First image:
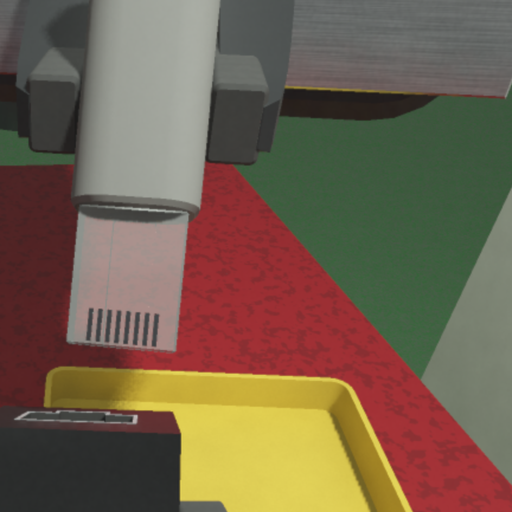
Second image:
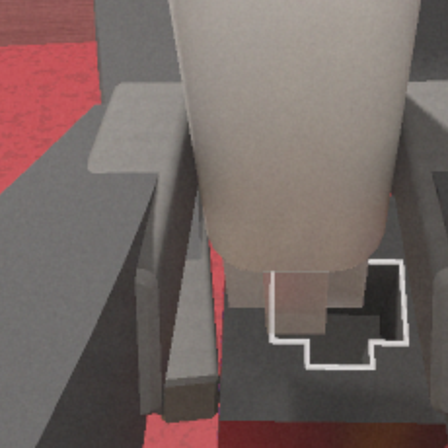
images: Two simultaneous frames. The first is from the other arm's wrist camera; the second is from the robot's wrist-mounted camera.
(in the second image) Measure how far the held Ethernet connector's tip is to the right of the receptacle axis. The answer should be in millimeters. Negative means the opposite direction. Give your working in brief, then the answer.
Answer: Tip at (295,270), receptacle at (338,300)
Gap along the axis ≈ 7.9 mm
Pushed straight in, it lands at (289,300)
Its miss has a component of 47.0 px left
Scale that way ≈ 10.6 px/mm
Offset = 47.0 / 10.6 = 4.4 mm
Final answer: -4.4

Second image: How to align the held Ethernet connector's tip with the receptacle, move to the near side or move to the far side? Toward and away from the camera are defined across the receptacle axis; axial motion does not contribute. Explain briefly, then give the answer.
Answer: The second image: tip at (295,270), receptacle at (338,300)
The first image: tip at (121,348), receptacle at (78,417)
Let g be the gap along the axis, d the offset away from the second image's camera, and s the offset to the right in the second image
s ≈ -4.4 mm
In the second image it looks 1.2 mm out along the axis: 0.34 g + 0.94 d + 0.06 s = 1.2
In the first image it looks 7.8 mm out along the axis: 0.99 g - 0.11 d + 0.04 s = 7.8
Solving: g = 7.9 mm, d = -1.3 mm
Final answer: far side

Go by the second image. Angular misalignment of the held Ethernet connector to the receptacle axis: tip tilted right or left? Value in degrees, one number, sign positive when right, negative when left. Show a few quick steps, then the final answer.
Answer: Tip at (295,270)
30 mm back along its center line: (295,110)
If it were straight, that would be at (326,110)
The difference has a component of 29.9 px left
At about 14.65 px/mm, that's 29.9 / 14.65 = 2.0 mm
Its back end leans asin(2.0 / 30) = 4° that way, so its tip points right
Final answer: 4

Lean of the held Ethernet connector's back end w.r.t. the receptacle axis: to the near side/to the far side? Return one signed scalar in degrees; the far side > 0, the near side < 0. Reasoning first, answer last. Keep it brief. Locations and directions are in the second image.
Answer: Tip at (295,270)
30 mm back along its center line: (295,110)
If it were straight, that would be at (326,110)
The difference has a component of 8.3 px to the near side
At about 13.24 px/mm, that's 8.3 / 13.24 = 0.6 mm
Its back end leans asin(0.6 / 30) = 1° that way, so its tip points to the far side
Final answer: -1

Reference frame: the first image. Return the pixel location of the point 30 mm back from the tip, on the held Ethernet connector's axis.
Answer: (147,78)

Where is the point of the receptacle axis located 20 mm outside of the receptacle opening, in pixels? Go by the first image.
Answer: (82,238)

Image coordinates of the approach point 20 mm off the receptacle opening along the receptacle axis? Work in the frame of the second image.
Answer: (362,215)

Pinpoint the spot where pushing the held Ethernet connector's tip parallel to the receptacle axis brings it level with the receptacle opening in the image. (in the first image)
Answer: (120,418)

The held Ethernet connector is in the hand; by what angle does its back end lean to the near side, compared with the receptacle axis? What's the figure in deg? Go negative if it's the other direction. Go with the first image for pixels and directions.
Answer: 0

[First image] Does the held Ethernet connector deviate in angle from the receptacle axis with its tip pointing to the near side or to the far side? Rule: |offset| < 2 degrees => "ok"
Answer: ok

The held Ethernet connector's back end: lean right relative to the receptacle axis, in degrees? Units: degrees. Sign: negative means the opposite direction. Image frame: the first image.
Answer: 4

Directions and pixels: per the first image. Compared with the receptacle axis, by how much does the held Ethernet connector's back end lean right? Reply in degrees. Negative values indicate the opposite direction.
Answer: 4
